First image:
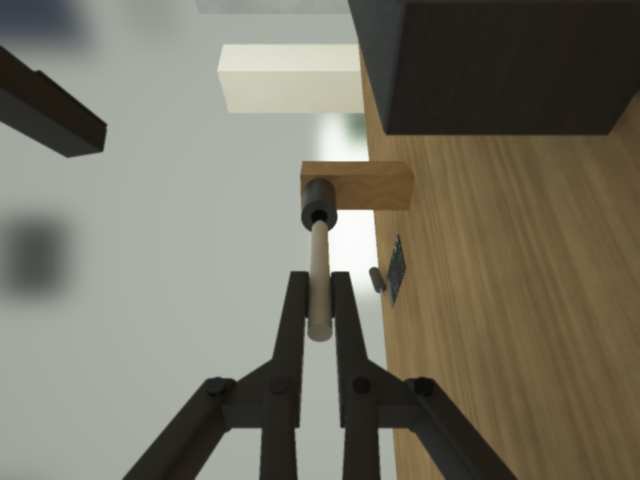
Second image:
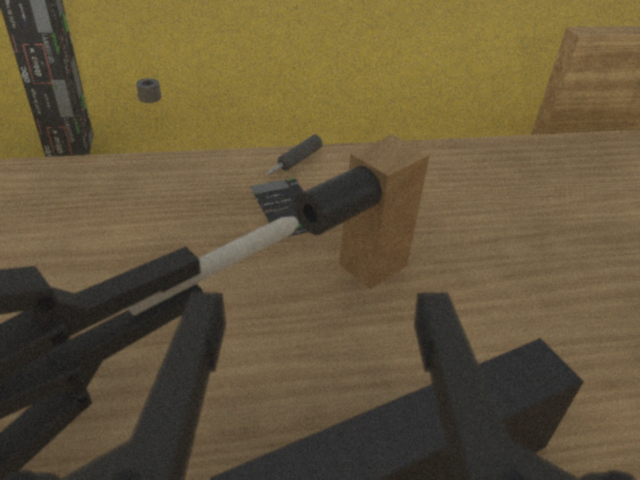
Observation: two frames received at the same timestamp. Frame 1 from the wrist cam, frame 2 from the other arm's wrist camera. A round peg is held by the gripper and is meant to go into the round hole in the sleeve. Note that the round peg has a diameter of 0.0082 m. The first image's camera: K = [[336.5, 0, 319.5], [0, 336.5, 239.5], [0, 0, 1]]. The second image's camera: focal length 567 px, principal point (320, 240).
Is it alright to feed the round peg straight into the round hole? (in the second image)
Yes. It's lined up and straight, so push it straight in.
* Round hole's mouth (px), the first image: (319, 217)
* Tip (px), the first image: (320, 224)
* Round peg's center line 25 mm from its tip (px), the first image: (320, 250)
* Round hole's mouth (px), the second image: (309, 214)
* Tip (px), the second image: (294, 221)
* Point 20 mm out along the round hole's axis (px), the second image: (273, 232)
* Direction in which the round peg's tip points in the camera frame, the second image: [0.74, -0.40, 0.54]
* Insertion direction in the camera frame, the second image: [0.74, -0.40, 0.54]
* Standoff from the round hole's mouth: 8.3 mm
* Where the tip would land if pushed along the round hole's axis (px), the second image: (309, 214)
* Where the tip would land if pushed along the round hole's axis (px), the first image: (320, 217)

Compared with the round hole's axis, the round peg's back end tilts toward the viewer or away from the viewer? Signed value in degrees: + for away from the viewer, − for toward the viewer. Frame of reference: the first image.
0.0
